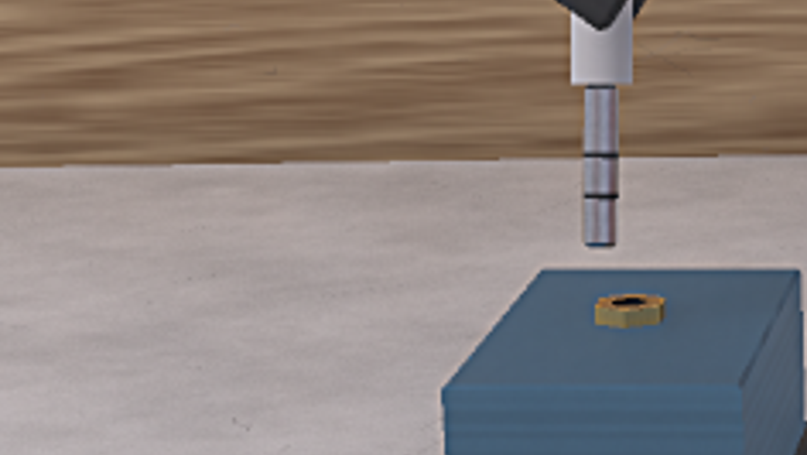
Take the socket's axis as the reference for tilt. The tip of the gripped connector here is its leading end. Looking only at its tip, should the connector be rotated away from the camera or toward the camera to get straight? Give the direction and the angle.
Away from the camera, 10°

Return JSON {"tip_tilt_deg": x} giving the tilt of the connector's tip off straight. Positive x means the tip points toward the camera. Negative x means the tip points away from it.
{"tip_tilt_deg": 10}

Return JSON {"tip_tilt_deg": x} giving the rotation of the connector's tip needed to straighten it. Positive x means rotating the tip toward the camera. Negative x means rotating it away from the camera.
{"tip_tilt_deg": -10}

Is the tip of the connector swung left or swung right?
It's swung left.

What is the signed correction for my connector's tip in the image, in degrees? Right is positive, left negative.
3°

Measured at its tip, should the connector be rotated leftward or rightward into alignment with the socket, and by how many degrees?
Rightward, 3°

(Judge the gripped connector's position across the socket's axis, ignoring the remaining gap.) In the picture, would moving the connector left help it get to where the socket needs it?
No

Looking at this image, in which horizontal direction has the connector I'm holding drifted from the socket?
To the left.
